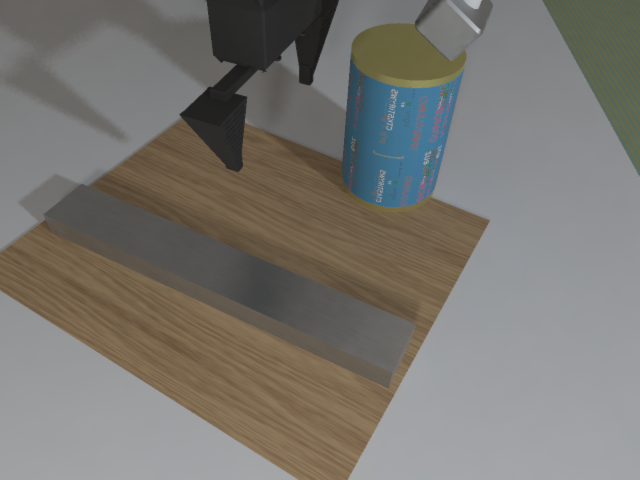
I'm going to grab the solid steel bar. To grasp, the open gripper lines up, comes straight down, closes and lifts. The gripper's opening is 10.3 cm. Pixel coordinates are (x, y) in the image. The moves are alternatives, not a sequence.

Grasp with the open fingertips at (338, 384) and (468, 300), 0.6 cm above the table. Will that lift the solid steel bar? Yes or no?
No

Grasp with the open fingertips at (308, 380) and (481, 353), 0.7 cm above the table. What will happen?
It slips out as the fingers close.

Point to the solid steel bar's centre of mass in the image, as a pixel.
(217, 274)
